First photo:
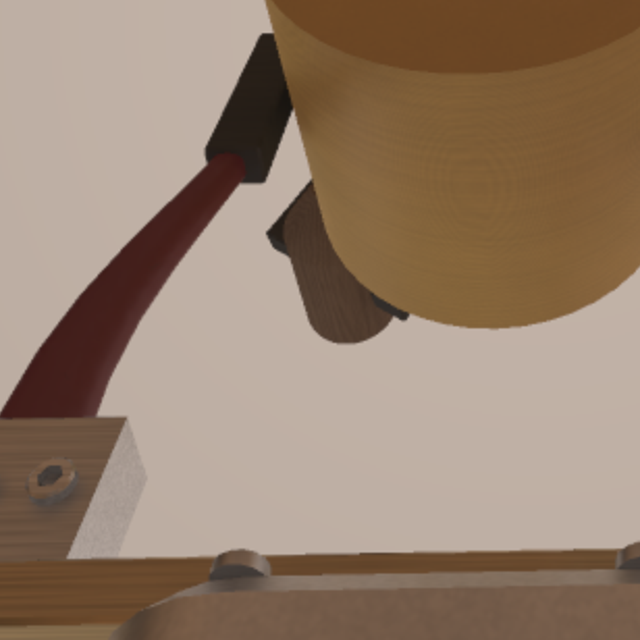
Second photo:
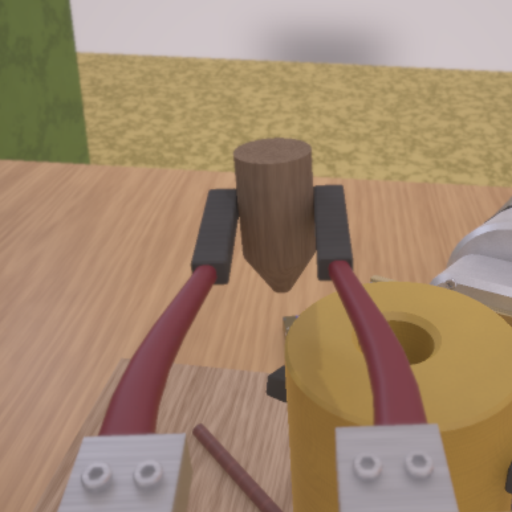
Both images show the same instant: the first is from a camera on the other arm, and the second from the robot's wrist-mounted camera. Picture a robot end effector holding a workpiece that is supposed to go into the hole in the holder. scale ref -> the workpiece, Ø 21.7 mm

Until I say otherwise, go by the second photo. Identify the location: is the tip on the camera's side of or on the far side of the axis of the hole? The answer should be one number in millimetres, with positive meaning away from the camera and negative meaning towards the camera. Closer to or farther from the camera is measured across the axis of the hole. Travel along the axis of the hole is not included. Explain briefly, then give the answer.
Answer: The second photo: tip at (282, 288), hole at (396, 336)
The first photo: tip at (324, 186), hole at (484, 179)
Let g be the gap along the axis, d the offset away from the second photo's camera, and s the offset to the right in the second photo
s ≈ -33.5 mm
In the second photo it looks 12.3 mm out along the axis: 0.81 g + 0.58 d + 0.06 s = 12.3
In the first photo it looks -33.2 mm across the axis (right is positive): -0.56 d + 0.83 s = -33.2
Solving: g = 10.8 mm, d = 9.6 mm
Answer: 9.6
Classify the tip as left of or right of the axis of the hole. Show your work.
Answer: Tip at (282, 288), hole at (396, 336)
Gap along the axis ≈ 10.9 mm
Pushed straight in, it lands at (283, 318)
Its miss has a component of 111.8 px left
Scale that way ≈ 3.34 px/mm
Offset = 111.8 / 3.34 = 33.5 mm
Answer: Left
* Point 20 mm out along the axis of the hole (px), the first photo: (489, 240)
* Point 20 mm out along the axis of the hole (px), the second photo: (397, 277)
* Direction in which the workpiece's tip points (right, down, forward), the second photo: [0.04, 0.93, 0.37]
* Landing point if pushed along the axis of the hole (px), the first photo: (316, 152)
